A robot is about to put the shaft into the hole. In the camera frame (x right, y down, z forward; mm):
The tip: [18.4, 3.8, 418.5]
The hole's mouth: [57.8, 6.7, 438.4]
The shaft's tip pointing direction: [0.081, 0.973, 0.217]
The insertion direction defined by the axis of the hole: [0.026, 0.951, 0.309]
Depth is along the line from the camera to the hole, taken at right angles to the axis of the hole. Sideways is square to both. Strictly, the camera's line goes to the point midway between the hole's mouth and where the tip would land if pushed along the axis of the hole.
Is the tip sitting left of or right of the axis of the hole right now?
left
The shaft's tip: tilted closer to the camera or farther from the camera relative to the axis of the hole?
closer
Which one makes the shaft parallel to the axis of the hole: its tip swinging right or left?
left
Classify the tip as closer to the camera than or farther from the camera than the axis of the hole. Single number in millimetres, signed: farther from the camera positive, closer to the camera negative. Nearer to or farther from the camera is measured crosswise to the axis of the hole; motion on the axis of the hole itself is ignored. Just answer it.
-21
